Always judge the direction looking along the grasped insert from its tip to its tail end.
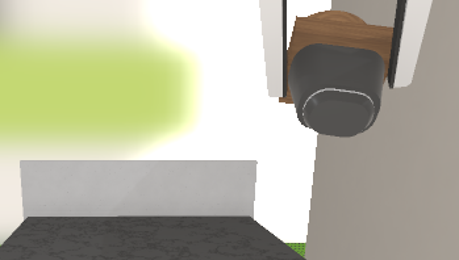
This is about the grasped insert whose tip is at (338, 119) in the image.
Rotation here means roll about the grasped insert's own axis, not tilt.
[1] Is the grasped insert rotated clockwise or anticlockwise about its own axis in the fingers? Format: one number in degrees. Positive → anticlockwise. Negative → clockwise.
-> -13.7
